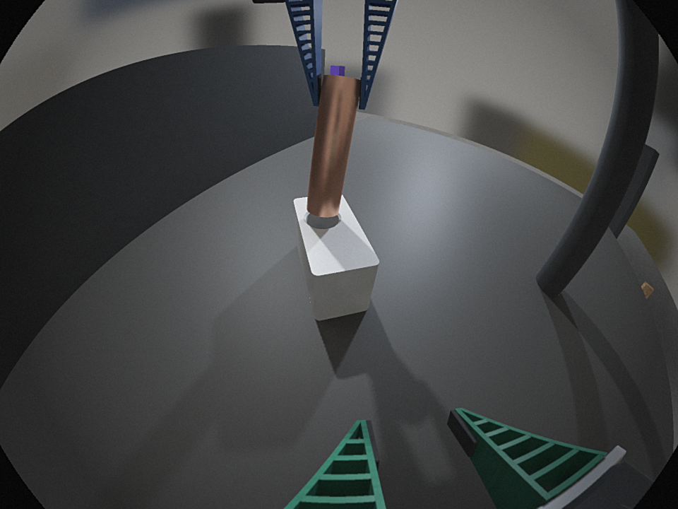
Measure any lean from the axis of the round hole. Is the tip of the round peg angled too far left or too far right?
Too far left
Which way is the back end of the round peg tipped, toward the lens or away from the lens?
Away from the lens
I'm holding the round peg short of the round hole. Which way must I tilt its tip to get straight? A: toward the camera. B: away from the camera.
B
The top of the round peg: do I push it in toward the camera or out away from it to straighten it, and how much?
In toward the camera, 7 degrees
